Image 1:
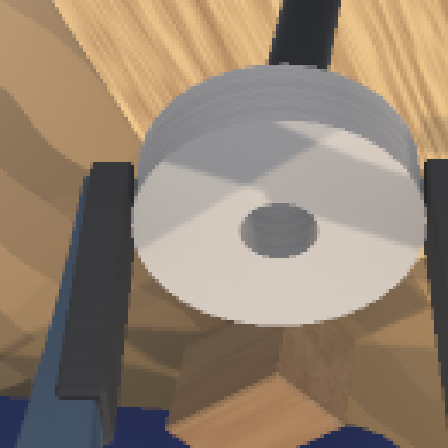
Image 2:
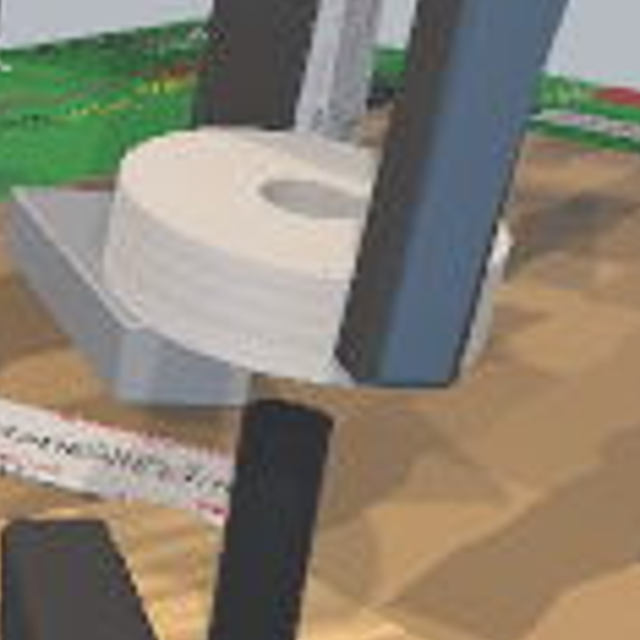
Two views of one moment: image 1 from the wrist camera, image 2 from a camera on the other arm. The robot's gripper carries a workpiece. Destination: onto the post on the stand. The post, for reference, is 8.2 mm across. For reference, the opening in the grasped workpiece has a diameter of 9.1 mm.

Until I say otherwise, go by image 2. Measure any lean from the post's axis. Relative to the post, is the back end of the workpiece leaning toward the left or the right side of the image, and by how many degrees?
Toward the right side, 3 degrees

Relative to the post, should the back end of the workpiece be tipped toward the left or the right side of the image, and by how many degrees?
Toward the left side, 3 degrees

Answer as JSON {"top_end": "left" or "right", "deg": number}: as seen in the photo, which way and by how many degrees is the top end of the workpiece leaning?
{"top_end": "right", "deg": 3}

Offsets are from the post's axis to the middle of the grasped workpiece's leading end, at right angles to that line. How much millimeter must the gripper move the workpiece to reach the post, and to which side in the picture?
2 mm to the right

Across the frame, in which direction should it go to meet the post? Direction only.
right

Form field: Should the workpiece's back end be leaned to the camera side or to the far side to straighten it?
The back end should be leaned 8° to the far side.

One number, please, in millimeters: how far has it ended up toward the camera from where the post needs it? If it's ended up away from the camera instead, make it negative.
+1 mm

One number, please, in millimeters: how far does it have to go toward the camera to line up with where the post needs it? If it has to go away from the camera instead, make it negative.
-1 mm

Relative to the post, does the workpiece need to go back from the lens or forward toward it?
Back from the lens, 1 mm.
